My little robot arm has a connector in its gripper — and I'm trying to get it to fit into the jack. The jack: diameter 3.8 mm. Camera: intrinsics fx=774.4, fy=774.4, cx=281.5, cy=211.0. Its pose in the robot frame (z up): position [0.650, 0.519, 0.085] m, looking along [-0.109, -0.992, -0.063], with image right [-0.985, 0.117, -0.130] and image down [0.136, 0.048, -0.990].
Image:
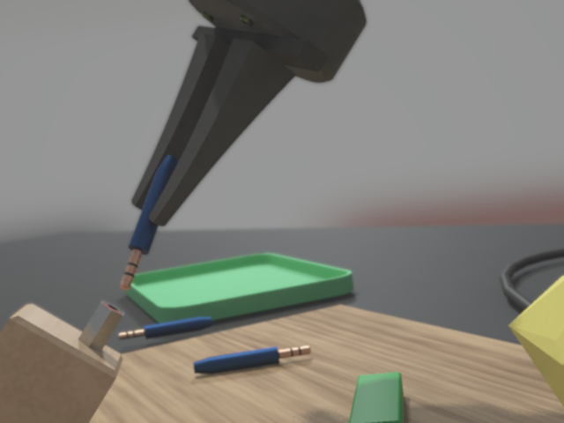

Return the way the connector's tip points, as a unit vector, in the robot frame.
[0.41, 0.42, -0.81]
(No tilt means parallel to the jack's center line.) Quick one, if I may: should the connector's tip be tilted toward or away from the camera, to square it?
Away
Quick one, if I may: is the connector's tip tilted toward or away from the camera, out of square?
Toward
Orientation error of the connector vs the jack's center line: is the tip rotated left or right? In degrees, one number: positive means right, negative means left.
11
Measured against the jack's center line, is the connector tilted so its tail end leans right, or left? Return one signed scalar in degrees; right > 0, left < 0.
-11
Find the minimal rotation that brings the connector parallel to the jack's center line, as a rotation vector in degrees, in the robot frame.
[-19, -11, -16]
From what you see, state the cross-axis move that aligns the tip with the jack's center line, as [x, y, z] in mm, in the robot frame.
[0.0, -0.1, 0.0]
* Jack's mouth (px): [112, 307]
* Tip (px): [124, 288]
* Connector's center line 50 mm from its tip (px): [171, 159]
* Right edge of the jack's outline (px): [117, 310]
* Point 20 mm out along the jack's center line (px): [144, 255]
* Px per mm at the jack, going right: 3.1
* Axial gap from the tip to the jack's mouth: 0.7 cm
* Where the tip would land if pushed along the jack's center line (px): [112, 307]
